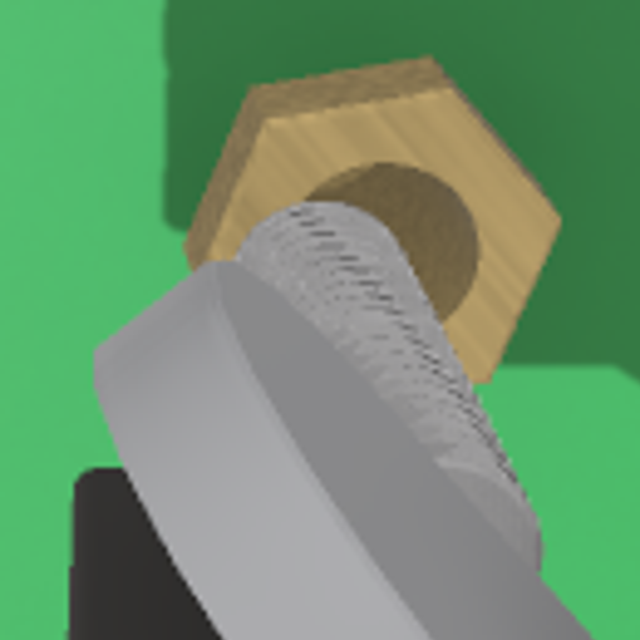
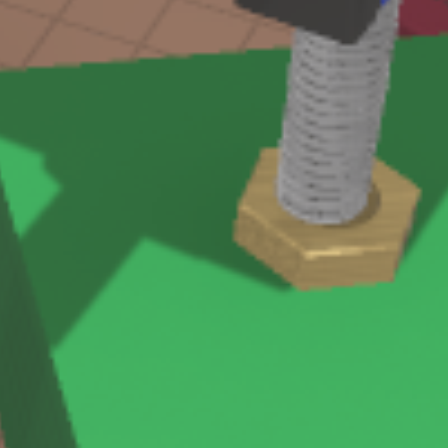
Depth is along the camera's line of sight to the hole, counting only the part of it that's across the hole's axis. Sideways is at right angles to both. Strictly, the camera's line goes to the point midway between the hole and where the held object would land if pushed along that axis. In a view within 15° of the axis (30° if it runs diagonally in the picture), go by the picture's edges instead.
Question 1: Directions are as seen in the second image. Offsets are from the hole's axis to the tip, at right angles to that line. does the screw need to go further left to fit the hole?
no

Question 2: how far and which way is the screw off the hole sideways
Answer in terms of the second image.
1 mm left

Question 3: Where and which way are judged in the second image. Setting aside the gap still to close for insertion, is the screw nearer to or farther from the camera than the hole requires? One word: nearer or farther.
nearer
